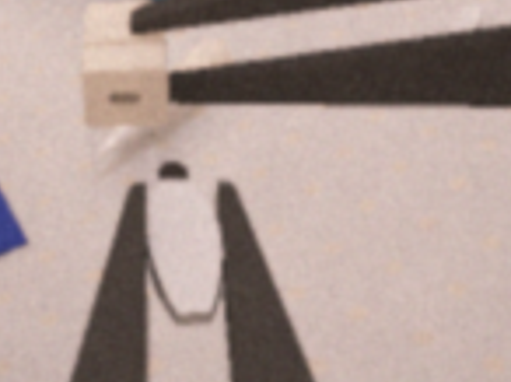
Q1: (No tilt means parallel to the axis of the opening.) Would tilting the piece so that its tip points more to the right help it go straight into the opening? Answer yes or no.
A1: yes

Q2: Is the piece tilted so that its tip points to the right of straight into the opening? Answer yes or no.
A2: no

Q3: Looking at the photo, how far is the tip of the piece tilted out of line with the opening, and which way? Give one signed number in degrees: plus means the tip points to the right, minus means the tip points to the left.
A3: -2°

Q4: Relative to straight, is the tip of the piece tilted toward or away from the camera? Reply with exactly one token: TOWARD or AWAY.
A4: AWAY

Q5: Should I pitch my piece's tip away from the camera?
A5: No.

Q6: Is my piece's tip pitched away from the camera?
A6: Yes.

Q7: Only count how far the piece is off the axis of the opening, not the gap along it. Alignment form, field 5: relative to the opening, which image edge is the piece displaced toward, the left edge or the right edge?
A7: Right edge

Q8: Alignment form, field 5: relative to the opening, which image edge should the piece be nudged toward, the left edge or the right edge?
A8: Left edge

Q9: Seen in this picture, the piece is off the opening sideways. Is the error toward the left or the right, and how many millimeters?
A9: Toward the right, 6.6 mm
